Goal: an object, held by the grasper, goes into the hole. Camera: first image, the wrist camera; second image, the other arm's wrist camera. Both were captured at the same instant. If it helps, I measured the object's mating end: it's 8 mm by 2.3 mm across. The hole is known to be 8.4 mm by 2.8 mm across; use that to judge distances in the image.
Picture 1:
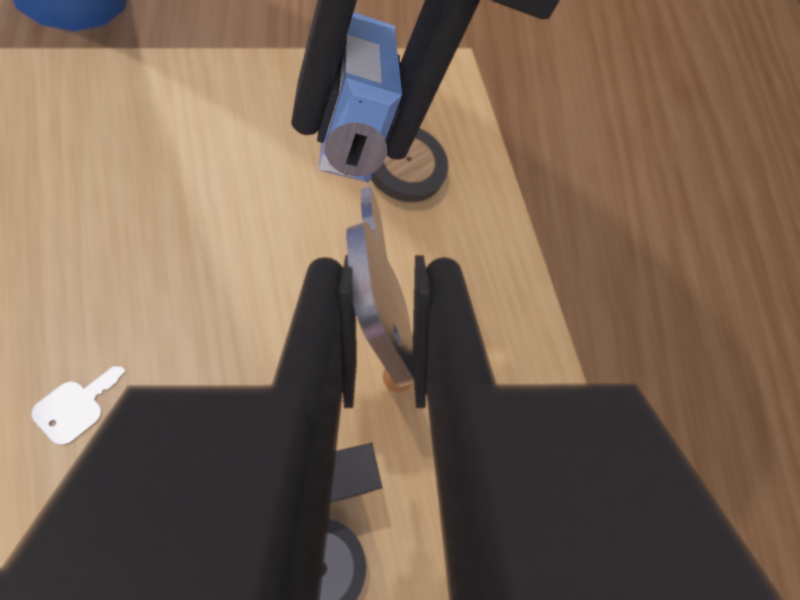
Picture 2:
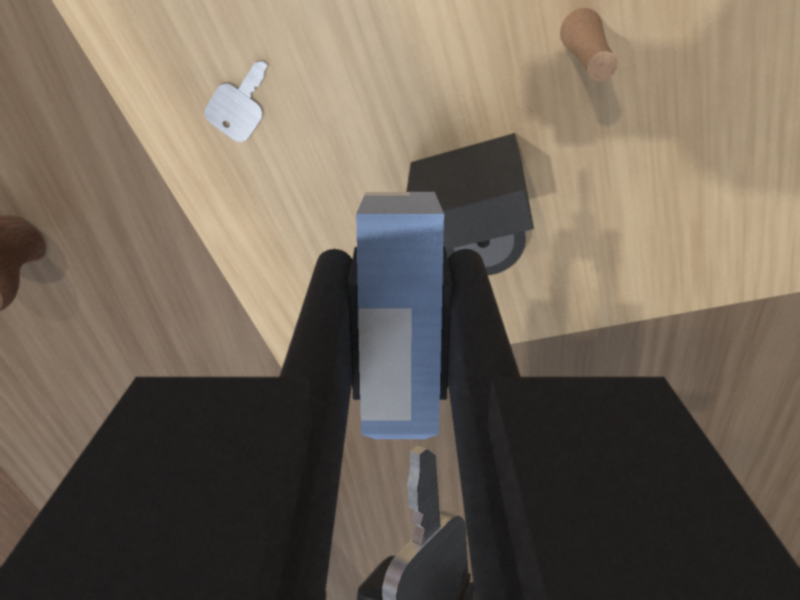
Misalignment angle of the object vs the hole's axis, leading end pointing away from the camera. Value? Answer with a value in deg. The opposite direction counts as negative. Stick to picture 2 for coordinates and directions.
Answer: 0

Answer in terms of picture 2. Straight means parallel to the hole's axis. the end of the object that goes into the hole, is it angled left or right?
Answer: left

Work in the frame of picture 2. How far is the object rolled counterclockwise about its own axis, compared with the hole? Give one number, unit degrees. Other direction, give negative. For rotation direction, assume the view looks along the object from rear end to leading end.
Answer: 38

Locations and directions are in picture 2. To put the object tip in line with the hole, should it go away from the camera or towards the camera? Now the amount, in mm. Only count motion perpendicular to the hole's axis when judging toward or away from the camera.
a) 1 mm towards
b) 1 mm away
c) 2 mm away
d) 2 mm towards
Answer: d

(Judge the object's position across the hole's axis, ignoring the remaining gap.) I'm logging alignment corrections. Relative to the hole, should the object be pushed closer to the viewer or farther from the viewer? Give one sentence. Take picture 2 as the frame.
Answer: It should be pushed closer to the viewer.

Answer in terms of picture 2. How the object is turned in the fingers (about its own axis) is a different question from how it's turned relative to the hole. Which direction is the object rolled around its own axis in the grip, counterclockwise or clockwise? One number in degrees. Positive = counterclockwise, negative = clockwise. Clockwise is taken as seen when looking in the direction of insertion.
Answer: 20
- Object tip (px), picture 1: (367, 191)
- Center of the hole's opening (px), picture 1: (356, 150)
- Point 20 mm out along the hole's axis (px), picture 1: (355, 205)
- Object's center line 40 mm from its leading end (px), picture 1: (388, 337)
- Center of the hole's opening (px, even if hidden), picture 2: (401, 402)
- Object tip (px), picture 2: (418, 449)
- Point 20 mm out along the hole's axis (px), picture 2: (401, 495)
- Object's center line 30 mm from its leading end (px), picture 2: (428, 575)
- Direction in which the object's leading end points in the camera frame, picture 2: [-0.08, -0.95, -0.31]
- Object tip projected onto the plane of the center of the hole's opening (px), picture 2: (418, 397)
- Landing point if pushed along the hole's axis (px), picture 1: (366, 161)

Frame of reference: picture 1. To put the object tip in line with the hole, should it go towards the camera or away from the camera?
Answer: Towards
